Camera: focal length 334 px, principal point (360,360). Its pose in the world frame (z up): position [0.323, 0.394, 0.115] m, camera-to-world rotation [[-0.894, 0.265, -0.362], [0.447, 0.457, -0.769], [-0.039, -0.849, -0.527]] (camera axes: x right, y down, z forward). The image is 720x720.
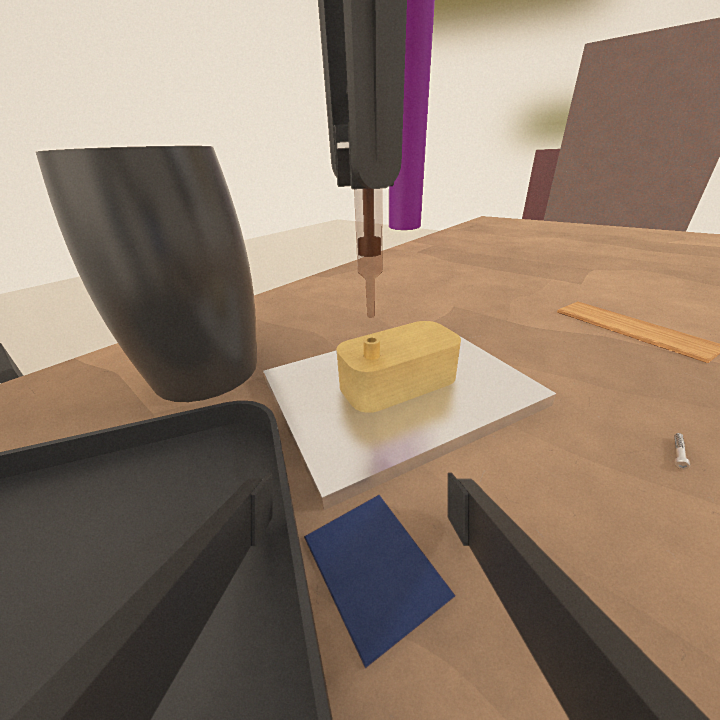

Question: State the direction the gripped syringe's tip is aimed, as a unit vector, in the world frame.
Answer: [0.00, 0.00, -1.00]

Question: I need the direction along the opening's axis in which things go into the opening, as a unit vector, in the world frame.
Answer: [0.00, 0.00, -1.00]

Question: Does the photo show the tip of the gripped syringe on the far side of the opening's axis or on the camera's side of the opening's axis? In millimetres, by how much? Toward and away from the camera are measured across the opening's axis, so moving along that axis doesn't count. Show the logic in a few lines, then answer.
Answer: Tip at (371,316), opening at (371,340)
Gap along the axis ≈ 12.1 mm
Pushed straight in, it lands at (371,340)
Its miss has a component of 0.0 px away from the camera
Scale that way ≈ 1.02 px/mm
Offset = 0.0 / 1.02 = 0.0 mm
So: 0.0 mm

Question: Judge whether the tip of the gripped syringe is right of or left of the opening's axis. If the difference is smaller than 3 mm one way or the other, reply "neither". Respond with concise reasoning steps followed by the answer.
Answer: Tip at (371,316), opening at (371,340)
Gap along the axis ≈ 12.1 mm
Pushed straight in, it lands at (371,340)
Its miss has a component of 0.0 px left
Scale that way ≈ 2.13 px/mm
Offset = 0.0 / 2.13 = 0.0 mm
So: neither
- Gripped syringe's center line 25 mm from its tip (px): (369,260)
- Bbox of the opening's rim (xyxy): [366, 337, 376, 342]
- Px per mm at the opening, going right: 2.1
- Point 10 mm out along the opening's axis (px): (371,320)
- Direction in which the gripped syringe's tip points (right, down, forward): [0.04, 0.85, 0.53]
